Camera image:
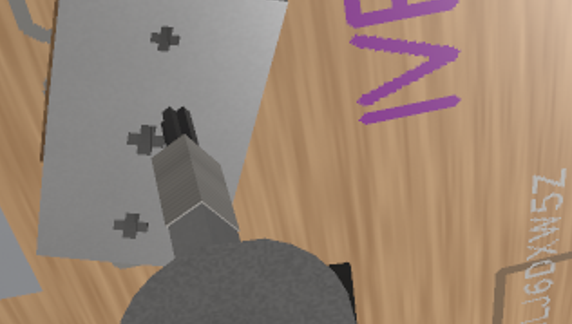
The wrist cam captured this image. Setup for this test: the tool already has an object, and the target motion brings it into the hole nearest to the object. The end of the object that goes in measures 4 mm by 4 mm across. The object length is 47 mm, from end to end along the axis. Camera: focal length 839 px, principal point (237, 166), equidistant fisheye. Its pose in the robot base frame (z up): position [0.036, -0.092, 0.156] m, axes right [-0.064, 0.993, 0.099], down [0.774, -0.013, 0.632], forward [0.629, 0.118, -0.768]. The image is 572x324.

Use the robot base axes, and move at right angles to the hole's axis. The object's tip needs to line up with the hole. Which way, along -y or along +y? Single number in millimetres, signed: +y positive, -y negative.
-1

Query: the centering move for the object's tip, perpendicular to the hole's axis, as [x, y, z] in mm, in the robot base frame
[-0.7, -0.7, 0.0]

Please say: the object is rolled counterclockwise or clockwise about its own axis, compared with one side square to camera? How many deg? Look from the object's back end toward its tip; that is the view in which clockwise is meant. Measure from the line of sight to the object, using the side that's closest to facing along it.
28° counterclockwise

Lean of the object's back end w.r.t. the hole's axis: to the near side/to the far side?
far side

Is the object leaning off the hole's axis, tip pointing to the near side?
yes

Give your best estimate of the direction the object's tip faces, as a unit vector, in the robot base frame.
[-0.05, -0.12, -0.99]

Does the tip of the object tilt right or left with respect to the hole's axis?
left

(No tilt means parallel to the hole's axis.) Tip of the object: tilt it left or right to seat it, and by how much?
Right by 6°

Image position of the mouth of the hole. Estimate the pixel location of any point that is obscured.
(165, 39)

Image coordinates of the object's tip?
(174, 116)

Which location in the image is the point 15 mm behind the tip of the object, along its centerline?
(194, 195)

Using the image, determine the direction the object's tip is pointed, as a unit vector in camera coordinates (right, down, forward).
[-0.21, -0.66, 0.72]

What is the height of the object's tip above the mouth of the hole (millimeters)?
19

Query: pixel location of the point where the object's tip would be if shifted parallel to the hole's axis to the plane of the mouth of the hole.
(170, 43)

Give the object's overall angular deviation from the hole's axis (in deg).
7
